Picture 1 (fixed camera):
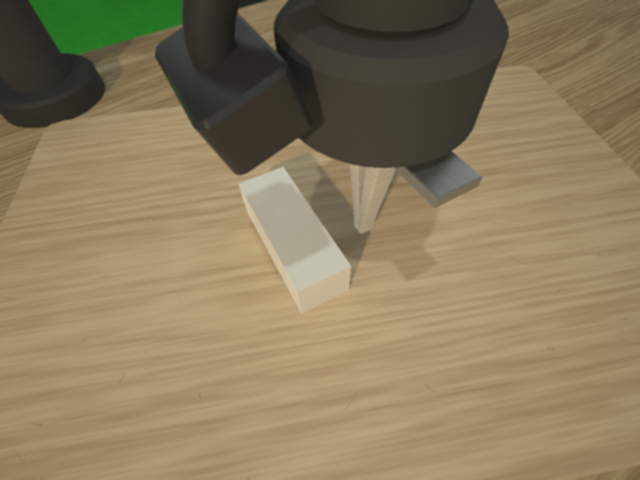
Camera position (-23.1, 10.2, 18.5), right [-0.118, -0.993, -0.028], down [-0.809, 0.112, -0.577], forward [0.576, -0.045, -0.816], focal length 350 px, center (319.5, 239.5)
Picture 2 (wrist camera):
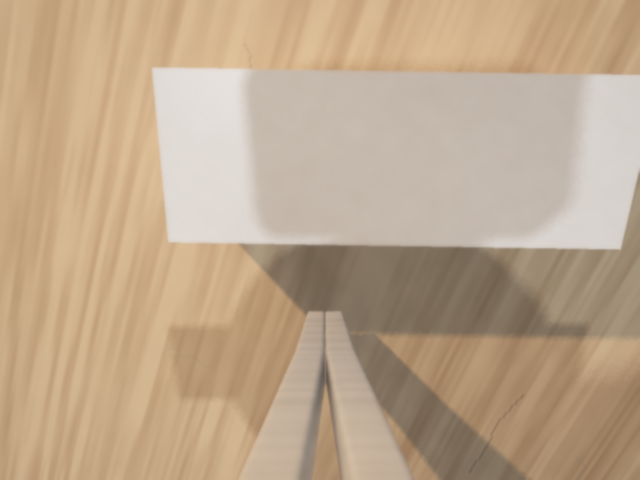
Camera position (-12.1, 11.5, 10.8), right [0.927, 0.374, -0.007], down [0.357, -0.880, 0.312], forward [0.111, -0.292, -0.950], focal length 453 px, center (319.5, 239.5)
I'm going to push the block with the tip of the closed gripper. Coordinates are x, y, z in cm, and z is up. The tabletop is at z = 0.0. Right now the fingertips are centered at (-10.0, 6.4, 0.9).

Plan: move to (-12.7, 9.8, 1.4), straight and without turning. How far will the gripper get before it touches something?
About 2.5 cm
